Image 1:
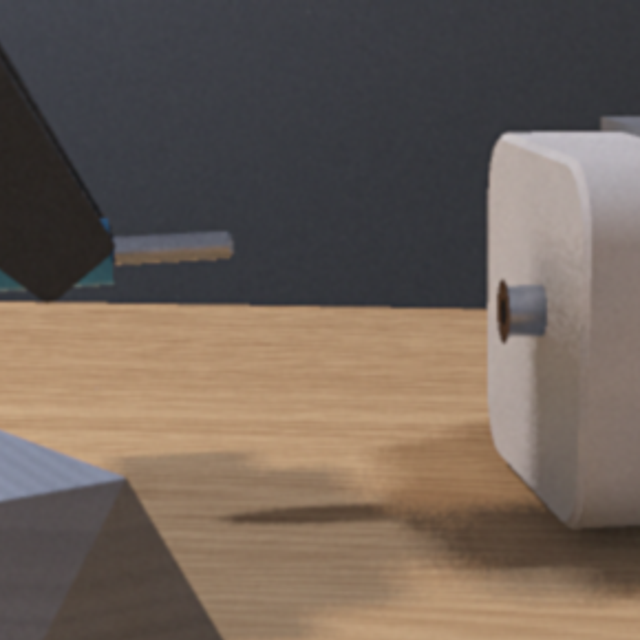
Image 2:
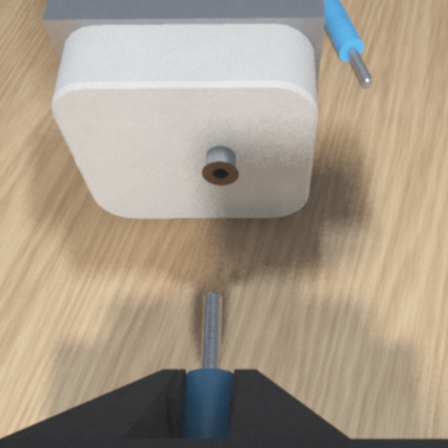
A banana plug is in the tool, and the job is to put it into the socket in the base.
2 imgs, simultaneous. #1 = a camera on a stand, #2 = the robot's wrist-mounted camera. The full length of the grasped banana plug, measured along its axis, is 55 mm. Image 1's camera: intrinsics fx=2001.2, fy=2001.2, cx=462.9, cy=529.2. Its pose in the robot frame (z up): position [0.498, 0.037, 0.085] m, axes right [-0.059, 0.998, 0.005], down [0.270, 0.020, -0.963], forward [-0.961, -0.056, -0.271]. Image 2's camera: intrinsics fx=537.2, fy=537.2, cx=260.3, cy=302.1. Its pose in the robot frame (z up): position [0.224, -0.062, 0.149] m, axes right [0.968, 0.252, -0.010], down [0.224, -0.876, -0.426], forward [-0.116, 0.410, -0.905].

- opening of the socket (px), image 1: x=503, y=311
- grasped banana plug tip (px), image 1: x=231, y=244
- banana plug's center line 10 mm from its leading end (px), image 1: x=164, y=248
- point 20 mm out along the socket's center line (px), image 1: x=376, y=315
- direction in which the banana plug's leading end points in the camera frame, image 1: [0.98, -0.08, 0.18]
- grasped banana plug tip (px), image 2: x=213, y=294
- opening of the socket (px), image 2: x=220, y=173
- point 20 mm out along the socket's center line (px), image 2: x=217, y=236
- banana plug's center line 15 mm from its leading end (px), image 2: x=210, y=360
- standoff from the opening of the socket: 42 mm
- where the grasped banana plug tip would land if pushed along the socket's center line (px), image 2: x=219, y=144
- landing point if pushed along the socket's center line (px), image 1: x=505, y=238

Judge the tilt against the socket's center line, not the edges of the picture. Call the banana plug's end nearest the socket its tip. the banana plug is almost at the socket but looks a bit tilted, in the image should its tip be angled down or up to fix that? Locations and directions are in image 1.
its tip should be angled down.

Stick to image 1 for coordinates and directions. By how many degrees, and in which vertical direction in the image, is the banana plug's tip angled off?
2° up

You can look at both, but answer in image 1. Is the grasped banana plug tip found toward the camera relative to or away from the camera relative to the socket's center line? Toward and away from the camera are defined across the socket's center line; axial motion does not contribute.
toward

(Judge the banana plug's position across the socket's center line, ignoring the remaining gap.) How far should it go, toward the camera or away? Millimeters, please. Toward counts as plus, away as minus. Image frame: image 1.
-2 mm

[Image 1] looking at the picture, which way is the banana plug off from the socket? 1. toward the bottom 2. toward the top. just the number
2

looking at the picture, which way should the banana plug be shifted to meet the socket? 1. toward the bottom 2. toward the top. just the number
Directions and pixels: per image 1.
1

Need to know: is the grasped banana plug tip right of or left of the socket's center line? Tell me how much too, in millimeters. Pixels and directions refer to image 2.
1 mm left

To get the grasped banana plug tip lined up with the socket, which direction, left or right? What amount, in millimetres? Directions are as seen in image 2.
1 mm right
